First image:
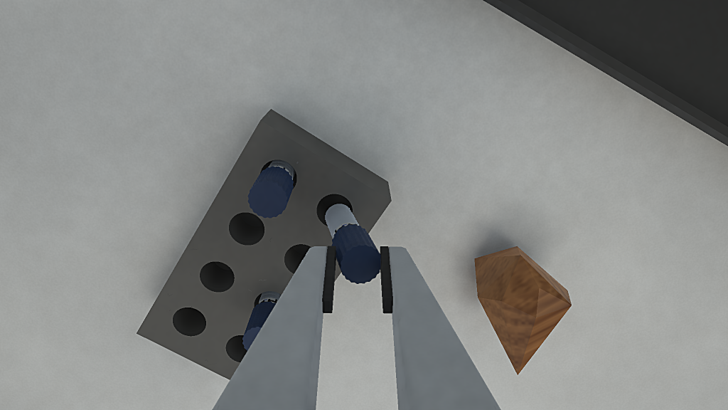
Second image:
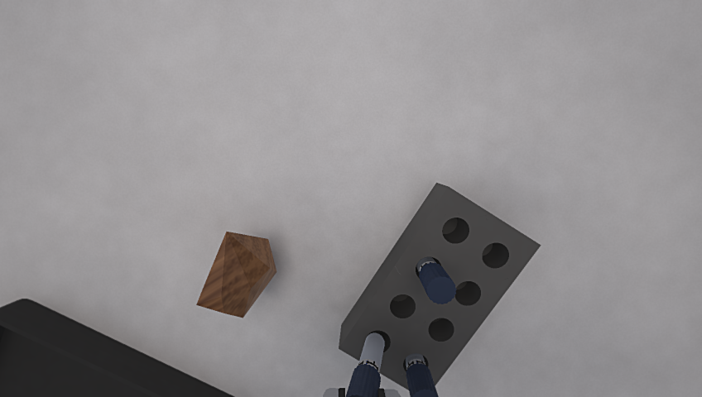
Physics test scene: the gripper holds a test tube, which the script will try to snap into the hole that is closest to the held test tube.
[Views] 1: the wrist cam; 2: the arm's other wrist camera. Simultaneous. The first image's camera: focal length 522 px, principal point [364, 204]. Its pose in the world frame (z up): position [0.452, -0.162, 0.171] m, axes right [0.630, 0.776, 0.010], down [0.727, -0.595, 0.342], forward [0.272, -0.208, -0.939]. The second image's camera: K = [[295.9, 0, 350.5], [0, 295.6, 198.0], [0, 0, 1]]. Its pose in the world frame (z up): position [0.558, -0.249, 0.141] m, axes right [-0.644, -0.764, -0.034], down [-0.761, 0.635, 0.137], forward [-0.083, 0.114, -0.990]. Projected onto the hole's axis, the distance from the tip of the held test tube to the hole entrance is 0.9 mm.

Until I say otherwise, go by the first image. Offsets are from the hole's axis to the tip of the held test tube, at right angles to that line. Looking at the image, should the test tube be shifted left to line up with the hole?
Yes
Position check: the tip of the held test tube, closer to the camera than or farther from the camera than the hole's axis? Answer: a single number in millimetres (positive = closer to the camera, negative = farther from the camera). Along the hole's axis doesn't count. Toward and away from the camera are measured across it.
-1.1
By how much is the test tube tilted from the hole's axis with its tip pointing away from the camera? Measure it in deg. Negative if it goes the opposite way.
3
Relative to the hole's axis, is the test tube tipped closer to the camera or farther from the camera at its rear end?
Closer
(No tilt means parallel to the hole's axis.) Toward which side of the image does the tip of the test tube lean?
Left
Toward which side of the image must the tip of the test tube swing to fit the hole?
Right
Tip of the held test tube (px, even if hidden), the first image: [338, 215]
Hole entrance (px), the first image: [334, 211]
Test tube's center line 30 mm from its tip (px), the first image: [357, 255]
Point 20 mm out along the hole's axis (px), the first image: [331, 236]
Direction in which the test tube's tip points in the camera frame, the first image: [-0.21, -0.32, 0.93]
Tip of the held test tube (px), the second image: [375, 340]
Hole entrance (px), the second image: [377, 342]
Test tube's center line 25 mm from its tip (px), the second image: [365, 384]
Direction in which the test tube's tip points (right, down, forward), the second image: [0.23, -0.16, 0.96]
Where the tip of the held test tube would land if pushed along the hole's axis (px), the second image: [375, 339]
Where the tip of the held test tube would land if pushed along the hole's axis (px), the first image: [338, 214]
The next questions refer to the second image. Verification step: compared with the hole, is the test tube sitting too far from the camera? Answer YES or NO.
NO
